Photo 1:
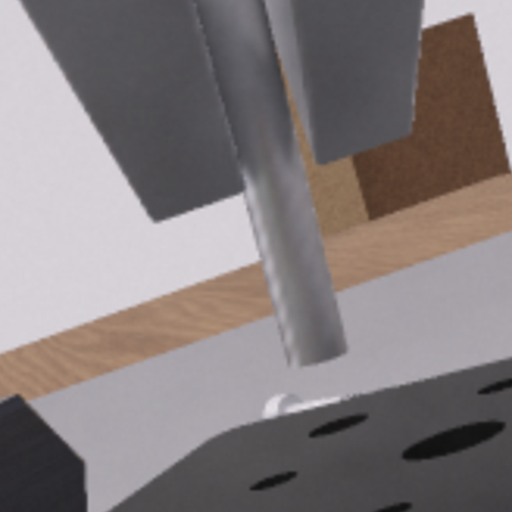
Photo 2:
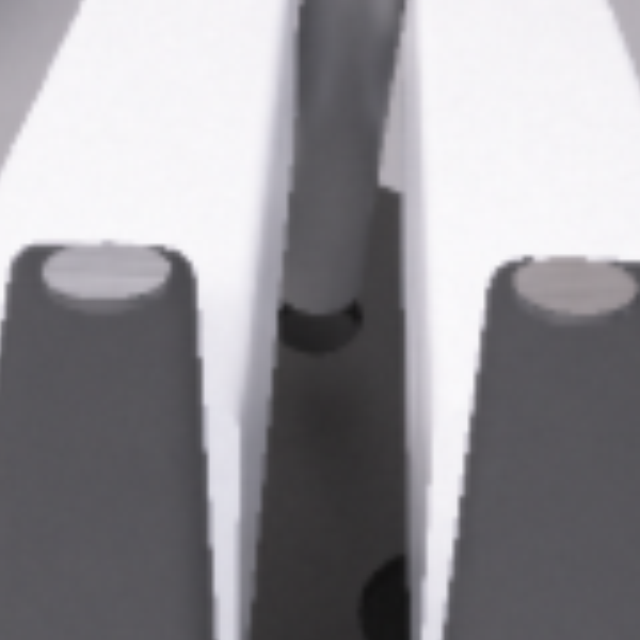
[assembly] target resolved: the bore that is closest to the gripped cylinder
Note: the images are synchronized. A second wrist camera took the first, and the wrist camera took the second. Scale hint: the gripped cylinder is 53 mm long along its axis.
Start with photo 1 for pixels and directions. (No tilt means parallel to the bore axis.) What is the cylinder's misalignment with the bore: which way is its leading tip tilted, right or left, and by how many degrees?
Left, 3.6 degrees
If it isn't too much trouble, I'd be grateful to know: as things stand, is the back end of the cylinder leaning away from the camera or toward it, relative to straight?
Toward
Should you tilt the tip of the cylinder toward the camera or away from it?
toward
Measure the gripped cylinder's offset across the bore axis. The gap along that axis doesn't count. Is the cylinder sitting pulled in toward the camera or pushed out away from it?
Pulled in toward the camera, 2.1 mm.
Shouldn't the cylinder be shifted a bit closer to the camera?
No
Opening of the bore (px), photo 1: (338,425)
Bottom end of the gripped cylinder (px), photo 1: (318,358)
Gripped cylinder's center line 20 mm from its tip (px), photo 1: (266,151)
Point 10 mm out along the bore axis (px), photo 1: (308,332)
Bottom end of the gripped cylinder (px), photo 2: (317,277)
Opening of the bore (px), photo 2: (315,316)
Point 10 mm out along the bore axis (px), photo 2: (317,232)
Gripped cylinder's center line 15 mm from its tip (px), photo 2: (334,144)
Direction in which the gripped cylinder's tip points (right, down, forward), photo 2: [-0.14, 0.64, 0.75]
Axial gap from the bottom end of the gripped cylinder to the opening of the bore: 7.6 mm
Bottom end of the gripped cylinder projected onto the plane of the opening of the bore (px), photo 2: (316,340)
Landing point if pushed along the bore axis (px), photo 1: (340,428)
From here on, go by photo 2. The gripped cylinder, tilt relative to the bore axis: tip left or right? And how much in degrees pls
3.5° left
